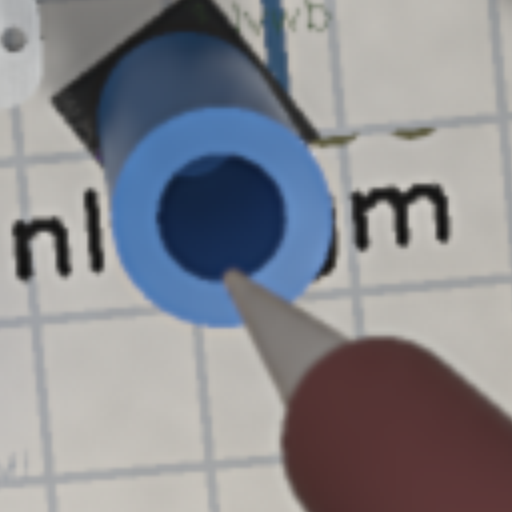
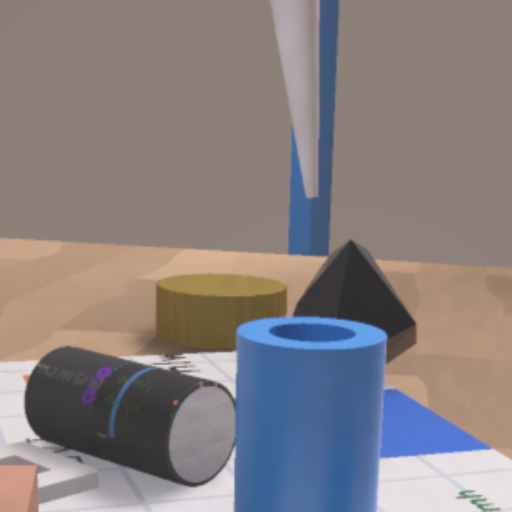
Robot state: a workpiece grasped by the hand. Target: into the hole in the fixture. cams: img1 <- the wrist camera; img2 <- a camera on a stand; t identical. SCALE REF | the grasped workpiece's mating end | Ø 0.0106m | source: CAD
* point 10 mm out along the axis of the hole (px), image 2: (314, 278)
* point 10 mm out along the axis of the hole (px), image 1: (232, 245)
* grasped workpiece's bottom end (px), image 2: (312, 197)
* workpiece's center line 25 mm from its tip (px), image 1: (301, 354)
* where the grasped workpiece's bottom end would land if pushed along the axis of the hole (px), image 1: (207, 206)
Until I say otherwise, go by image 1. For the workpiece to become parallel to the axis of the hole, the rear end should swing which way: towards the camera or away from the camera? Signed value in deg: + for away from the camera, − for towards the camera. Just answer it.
3
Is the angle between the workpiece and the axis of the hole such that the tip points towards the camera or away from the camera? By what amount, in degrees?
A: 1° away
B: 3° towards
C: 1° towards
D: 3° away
D
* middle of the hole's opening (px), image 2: (312, 332)
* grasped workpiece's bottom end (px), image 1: (233, 280)
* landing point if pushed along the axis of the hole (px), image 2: (307, 334)
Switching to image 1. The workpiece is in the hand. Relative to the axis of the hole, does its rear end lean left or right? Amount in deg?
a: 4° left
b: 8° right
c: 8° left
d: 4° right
b
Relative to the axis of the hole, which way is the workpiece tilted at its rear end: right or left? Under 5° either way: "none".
right
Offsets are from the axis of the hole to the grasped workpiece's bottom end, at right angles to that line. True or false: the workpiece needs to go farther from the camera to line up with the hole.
True
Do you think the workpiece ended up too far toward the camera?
Yes
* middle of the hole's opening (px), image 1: (221, 217)
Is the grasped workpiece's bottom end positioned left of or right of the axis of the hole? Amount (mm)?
1.2 mm left
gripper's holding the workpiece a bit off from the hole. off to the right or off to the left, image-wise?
to the left
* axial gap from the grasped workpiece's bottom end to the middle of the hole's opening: 24.7 mm
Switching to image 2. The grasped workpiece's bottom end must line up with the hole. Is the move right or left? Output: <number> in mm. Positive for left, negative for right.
-0.9
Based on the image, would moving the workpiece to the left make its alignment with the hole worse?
Yes
